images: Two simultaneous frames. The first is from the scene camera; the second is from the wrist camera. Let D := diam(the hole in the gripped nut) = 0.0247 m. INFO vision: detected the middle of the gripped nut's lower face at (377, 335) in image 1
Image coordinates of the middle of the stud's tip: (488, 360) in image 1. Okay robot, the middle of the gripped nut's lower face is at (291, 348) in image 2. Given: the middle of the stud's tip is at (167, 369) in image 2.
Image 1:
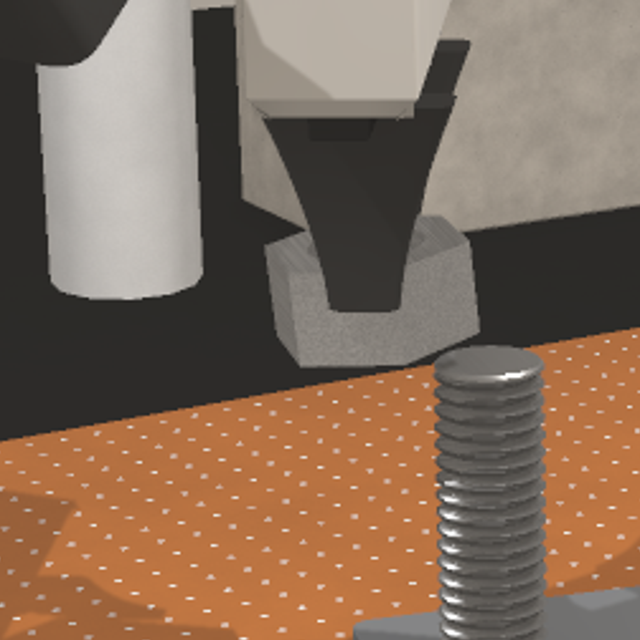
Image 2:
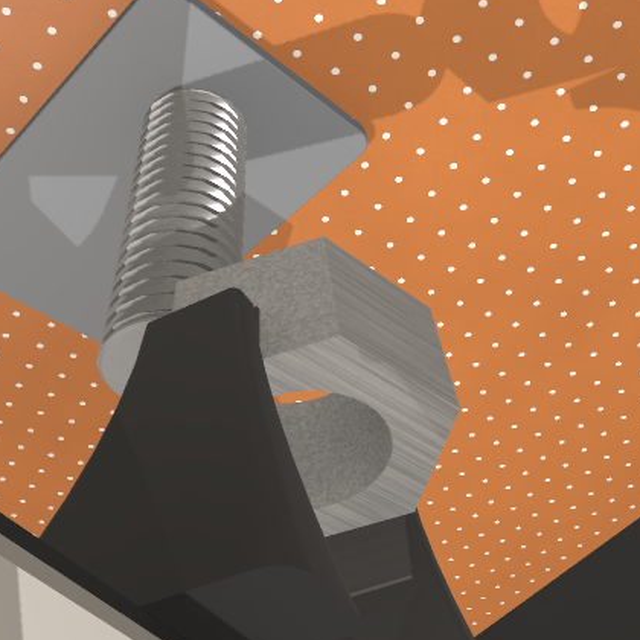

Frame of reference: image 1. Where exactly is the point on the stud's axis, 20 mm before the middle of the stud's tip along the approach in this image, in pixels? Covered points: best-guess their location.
(487, 269)
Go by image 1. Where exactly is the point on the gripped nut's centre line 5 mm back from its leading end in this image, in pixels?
(375, 313)
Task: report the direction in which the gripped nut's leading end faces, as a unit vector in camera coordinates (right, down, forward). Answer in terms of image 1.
[0.08, 0.93, 0.35]
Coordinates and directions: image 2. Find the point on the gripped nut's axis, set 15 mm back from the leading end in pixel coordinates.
(299, 423)
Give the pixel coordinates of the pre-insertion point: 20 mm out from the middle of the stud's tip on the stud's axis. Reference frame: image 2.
(156, 475)
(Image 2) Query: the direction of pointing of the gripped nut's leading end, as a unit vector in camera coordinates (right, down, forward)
[-0.10, -0.57, 0.82]
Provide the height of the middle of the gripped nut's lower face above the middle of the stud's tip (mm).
5.4
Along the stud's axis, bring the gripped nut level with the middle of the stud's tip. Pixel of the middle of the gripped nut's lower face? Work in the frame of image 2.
(291, 322)
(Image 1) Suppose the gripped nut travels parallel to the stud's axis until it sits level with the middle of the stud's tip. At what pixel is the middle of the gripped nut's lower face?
(378, 359)
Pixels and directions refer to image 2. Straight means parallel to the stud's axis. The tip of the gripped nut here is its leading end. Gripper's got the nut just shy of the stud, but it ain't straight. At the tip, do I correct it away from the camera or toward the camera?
Toward
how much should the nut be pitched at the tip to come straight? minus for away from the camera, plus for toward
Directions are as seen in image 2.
+5°
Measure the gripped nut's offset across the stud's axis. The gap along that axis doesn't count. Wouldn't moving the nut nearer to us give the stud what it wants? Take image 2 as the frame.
No
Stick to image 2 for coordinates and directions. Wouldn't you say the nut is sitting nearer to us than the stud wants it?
Yes
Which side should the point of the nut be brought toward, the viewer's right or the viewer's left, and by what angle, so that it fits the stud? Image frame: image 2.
The viewer's right, 3°
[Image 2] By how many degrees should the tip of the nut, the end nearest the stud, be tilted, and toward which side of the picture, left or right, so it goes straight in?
3° to the right
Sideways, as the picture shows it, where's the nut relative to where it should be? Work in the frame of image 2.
Too far right
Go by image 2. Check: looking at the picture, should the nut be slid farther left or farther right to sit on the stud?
Farther left
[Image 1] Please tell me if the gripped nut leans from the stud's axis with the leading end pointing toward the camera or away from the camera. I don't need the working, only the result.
Away
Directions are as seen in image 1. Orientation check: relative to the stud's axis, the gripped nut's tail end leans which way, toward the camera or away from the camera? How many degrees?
2° toward
